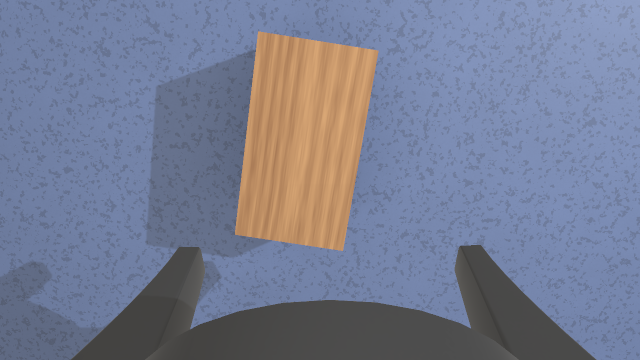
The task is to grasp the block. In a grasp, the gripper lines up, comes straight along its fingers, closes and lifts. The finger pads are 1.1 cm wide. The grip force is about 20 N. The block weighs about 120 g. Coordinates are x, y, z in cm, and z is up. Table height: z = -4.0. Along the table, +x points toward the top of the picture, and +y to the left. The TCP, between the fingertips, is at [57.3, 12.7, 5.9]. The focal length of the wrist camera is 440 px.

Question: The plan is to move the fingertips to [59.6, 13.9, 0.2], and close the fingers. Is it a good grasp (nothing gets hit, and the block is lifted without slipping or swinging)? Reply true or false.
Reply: true

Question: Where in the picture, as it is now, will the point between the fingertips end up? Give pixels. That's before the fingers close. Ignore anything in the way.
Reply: [299, 151]
